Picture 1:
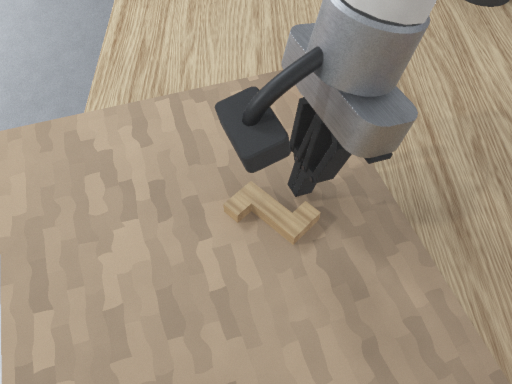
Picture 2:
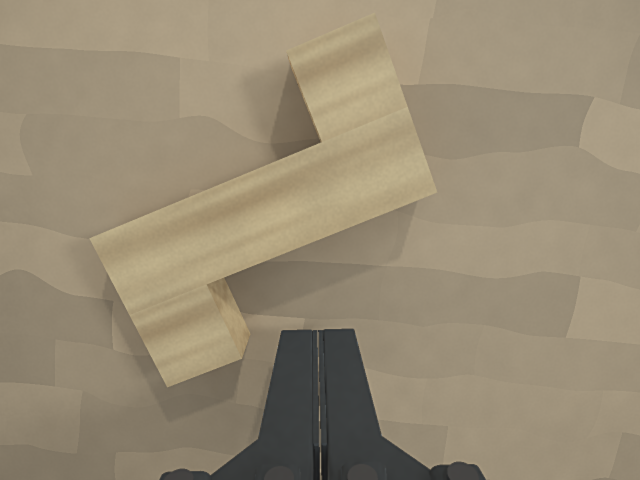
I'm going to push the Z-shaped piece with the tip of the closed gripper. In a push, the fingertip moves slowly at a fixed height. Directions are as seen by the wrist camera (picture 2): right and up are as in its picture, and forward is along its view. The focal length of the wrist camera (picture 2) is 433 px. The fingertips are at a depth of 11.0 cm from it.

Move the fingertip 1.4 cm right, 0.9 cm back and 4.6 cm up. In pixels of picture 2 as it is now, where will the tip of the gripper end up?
(380, 176)

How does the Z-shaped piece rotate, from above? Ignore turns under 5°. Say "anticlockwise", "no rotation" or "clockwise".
anticlockwise

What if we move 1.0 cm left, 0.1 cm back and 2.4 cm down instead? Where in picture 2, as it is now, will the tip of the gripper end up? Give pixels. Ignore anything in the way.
(276, 457)
